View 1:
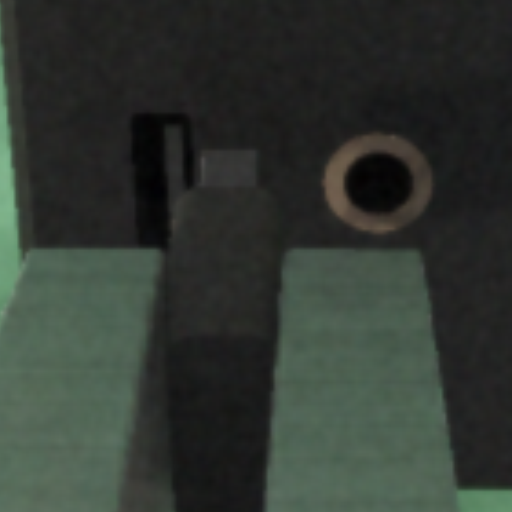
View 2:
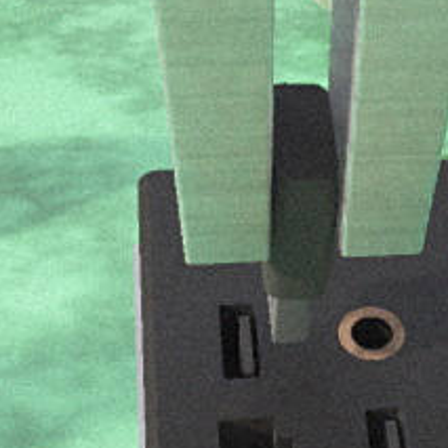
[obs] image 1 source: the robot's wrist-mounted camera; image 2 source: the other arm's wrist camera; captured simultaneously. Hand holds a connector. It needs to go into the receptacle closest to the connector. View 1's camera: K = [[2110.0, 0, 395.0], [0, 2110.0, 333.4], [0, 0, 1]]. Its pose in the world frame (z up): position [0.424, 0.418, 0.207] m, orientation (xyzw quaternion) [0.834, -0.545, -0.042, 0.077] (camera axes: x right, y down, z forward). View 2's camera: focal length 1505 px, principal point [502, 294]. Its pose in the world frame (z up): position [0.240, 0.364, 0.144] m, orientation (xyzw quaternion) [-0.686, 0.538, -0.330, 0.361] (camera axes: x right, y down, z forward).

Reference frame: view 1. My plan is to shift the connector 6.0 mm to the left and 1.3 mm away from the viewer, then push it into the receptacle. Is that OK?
No. Tilt the connector's back end 2° to the left, pivoting on its tip. Then make that move, and push it straight in.
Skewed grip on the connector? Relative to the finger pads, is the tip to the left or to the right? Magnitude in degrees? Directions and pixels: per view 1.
Left, 2°
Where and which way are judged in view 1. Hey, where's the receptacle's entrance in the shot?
[164, 182]
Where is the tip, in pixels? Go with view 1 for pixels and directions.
[232, 215]
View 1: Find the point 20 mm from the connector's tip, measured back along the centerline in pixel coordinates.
[228, 339]
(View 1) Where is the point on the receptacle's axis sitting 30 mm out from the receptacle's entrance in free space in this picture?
[128, 365]
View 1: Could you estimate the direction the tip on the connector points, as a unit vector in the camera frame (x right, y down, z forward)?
[-0.05, -0.50, 0.87]
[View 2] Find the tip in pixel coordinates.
[286, 307]
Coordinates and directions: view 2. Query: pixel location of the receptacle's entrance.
[239, 340]
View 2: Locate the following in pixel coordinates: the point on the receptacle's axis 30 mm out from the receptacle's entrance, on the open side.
[238, 190]
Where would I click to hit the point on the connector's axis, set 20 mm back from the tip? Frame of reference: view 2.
[295, 206]
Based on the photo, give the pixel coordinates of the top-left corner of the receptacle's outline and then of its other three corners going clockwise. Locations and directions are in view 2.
[218, 305], [255, 303], [262, 377], [223, 380]
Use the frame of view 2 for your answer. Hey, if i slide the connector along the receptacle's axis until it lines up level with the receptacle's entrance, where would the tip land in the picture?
[285, 336]
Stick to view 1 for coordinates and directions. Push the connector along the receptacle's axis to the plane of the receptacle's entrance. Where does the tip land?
[237, 180]
